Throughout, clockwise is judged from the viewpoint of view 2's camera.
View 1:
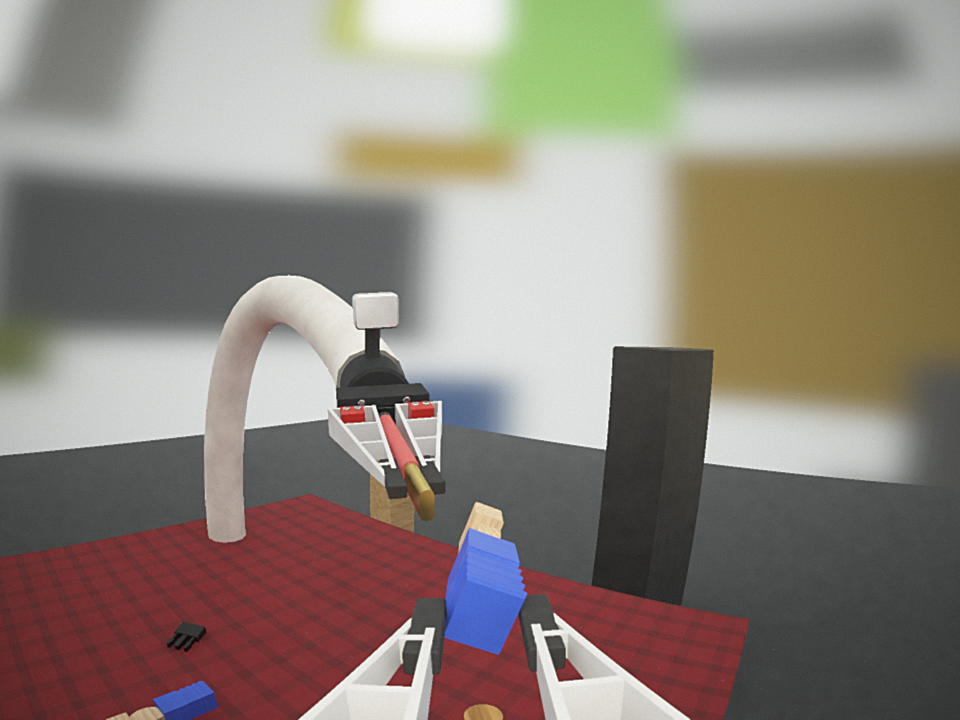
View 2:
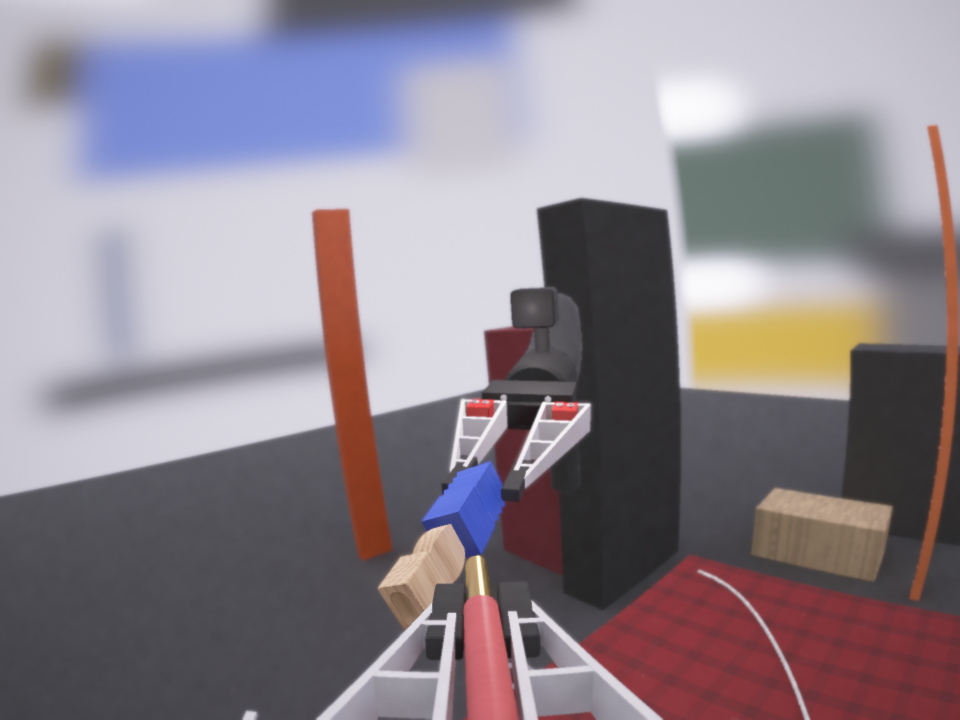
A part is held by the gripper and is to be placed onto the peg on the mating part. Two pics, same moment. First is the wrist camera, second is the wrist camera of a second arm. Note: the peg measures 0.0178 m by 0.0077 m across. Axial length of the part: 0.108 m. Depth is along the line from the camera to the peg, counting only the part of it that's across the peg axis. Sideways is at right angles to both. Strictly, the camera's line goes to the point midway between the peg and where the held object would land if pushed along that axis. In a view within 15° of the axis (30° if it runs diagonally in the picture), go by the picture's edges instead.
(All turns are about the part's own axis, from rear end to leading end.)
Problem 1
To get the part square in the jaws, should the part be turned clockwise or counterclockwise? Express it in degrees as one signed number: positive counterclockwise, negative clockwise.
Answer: -23
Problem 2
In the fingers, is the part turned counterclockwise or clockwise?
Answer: Counterclockwise
